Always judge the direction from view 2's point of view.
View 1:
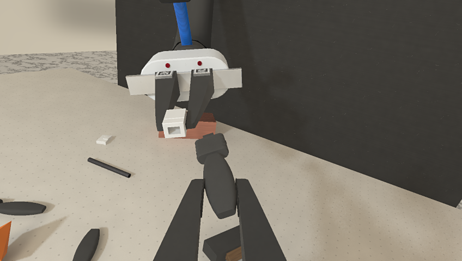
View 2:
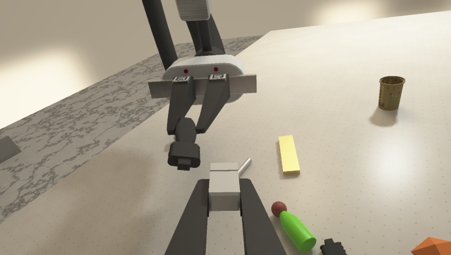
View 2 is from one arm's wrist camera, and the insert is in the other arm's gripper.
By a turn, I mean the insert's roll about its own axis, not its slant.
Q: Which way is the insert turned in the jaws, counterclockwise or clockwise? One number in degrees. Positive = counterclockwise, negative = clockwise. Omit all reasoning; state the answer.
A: -15
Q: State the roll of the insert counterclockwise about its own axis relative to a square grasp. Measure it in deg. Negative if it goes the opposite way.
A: -15
